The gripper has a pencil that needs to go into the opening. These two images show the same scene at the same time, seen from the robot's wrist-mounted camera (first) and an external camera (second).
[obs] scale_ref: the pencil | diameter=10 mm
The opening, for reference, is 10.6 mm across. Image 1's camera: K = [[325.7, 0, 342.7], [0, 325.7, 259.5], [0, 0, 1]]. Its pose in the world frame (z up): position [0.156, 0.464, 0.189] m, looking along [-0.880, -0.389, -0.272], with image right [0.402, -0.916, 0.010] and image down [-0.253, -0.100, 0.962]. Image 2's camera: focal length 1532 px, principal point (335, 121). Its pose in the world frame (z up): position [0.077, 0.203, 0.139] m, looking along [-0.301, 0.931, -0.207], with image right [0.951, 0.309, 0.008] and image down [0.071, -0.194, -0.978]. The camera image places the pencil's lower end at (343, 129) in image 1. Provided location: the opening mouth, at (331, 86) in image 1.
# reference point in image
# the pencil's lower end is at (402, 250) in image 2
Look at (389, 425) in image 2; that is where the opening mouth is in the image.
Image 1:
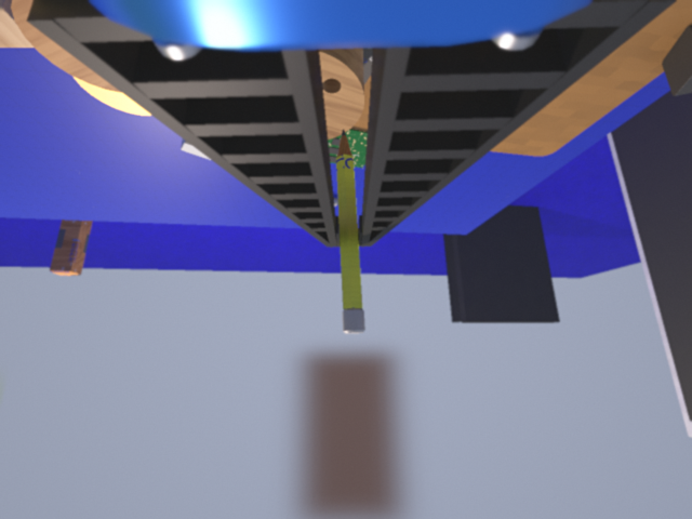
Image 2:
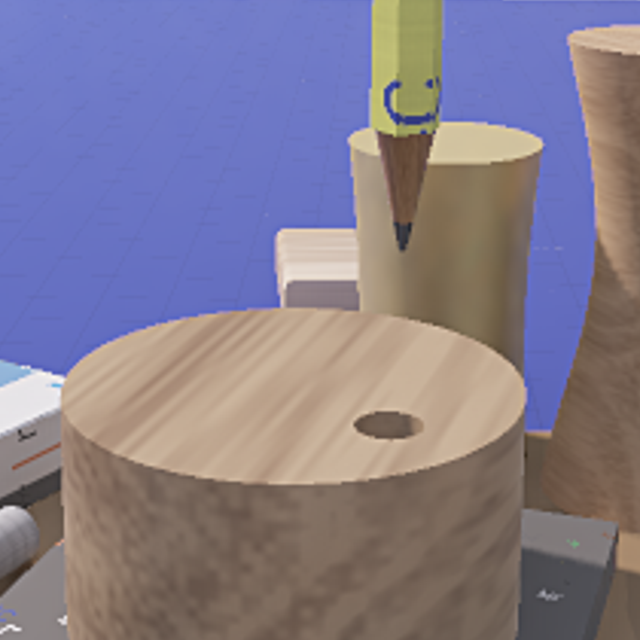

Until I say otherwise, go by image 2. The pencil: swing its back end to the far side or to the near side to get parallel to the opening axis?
Far side
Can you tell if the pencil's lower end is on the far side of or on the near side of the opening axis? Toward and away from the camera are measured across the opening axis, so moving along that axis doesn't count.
Near side
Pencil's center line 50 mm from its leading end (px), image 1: (348, 217)
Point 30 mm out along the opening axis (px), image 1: (331, 132)
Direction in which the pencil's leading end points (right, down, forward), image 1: [-0.05, -0.96, 0.27]
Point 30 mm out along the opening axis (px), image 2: (392, 230)
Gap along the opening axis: 0.0288 m
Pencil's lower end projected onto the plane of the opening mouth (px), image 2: (399, 441)
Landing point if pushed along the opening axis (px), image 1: (342, 85)
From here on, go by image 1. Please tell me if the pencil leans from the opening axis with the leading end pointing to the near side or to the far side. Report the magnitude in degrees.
0°
